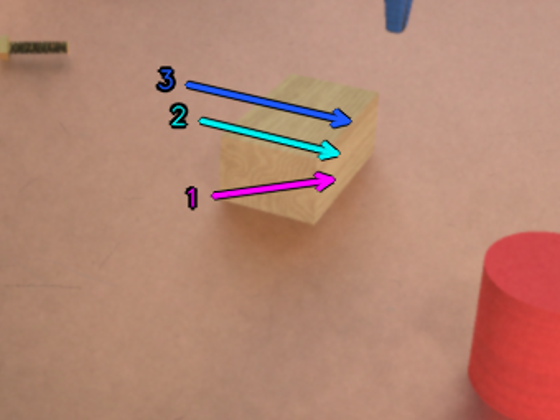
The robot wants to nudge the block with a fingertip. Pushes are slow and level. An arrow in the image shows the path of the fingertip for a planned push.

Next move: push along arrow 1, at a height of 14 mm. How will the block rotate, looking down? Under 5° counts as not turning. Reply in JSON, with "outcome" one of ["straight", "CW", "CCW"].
{"outcome": "CCW"}
